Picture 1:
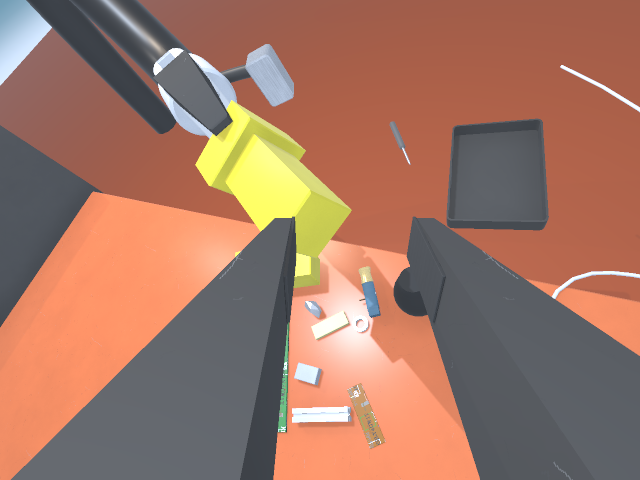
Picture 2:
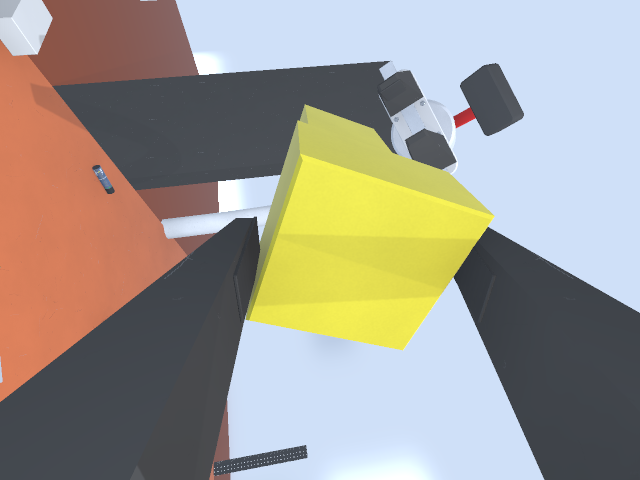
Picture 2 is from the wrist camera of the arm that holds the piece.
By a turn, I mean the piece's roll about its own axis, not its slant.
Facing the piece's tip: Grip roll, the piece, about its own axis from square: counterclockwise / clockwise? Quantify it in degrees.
counterclockwise, 20°

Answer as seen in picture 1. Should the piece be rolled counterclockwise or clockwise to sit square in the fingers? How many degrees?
clockwise, 20°

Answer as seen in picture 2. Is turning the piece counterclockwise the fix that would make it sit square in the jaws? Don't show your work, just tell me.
yes

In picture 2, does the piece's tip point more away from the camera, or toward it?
away

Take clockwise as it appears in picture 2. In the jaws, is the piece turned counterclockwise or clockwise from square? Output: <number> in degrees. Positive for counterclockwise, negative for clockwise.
-20
